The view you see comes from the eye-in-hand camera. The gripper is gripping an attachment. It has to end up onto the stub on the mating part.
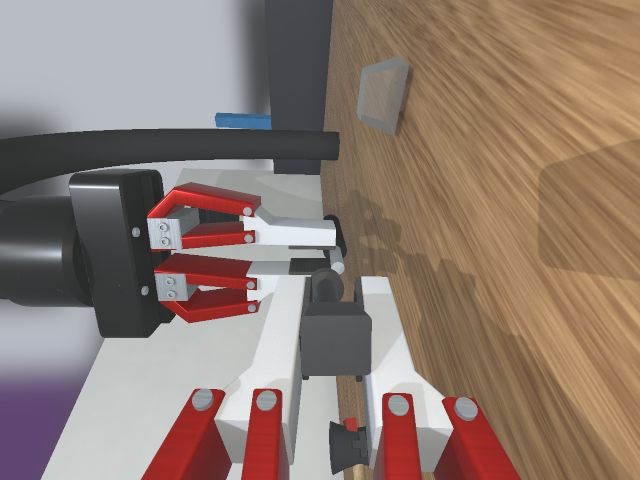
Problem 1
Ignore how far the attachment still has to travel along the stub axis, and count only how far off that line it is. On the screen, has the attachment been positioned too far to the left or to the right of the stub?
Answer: It has been positioned too far to the left.
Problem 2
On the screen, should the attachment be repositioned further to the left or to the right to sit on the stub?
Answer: It should be repositioned further to the right.
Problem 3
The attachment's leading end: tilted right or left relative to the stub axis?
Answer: left
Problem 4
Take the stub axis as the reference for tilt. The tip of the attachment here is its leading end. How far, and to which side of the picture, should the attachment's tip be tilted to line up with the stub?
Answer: 2° to the right
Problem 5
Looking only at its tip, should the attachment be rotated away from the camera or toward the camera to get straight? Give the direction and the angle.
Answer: Toward the camera, 12°
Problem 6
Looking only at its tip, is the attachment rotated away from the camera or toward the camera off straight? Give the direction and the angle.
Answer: Away from the camera, 12°
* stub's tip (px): x=337, y=268
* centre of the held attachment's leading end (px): x=325, y=284
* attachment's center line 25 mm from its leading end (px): x=327, y=297
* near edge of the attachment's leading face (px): x=323, y=267
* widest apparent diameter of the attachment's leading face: 33 px
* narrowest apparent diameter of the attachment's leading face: 32 px
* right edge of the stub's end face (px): x=344, y=267
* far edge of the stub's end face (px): x=338, y=274
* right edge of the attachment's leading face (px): x=341, y=282
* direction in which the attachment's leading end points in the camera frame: [-0.02, -0.07, 1.00]
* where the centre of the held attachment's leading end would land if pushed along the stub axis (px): x=324, y=269
